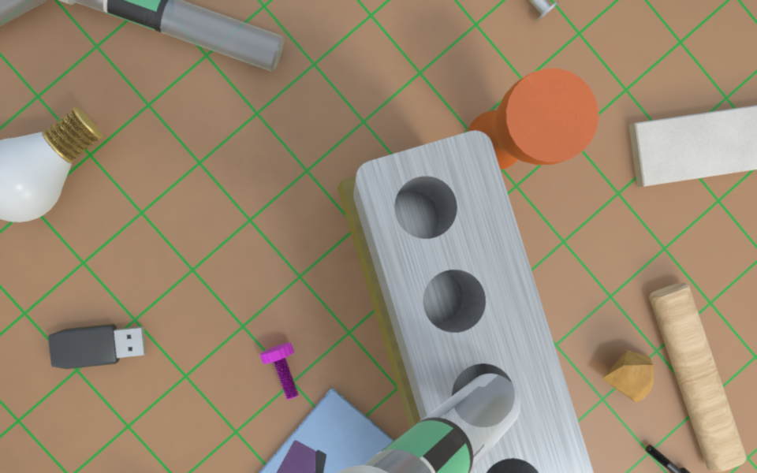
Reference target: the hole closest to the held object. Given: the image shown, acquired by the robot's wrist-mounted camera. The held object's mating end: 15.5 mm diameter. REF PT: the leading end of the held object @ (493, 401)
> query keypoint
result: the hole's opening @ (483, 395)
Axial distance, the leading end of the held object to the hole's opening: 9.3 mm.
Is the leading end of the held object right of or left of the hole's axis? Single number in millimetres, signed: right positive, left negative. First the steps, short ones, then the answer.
Tip at (493, 401), hole at (483, 395)
Gap along the axis ≈ 9.3 mm
Pushed straight in, it lands at (487, 396)
Its miss has a component of 3.8 px right
Scale that way ≈ 3.5 px/mm
Offset = 3.8 / 3.5 = 1.1 mm
Final answer: 1.1
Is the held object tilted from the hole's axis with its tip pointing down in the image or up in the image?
Up
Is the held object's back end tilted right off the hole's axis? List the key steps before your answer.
Tip at (493, 401)
50 mm back along its center line: (437, 453)
If it were straight, that would be at (537, 438)
The difference has a component of 96.1 px left
At about 4.65 px/mm, that's 96.1 / 4.65 = 20.7 mm
Its back end leans asin(20.7 / 50) = 24° that way, so its tip points right
Final answer: No
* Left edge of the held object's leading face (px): (468, 398)
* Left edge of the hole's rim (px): (451, 395)
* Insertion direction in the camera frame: [-0.05, 0.04, 1.00]
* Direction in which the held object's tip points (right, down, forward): [0.37, -0.04, 0.93]
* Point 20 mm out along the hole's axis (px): (496, 407)
